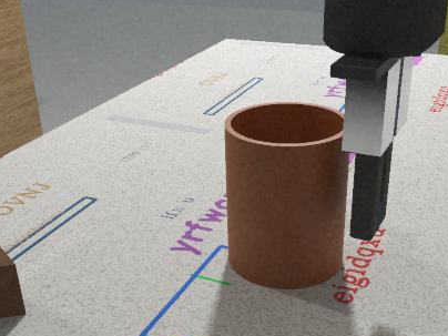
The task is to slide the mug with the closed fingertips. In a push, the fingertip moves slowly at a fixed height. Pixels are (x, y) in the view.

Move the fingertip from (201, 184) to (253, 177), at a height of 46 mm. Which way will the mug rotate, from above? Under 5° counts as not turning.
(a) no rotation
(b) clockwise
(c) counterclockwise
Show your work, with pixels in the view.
In the view, it goes mostly right.
The center of mass is at (289, 196). Projected to the push's height, it's at (290, 186).
The push's line passes above the center of mass.
Pushing right, above the center of mass, turns it clockwise.
Answer: b
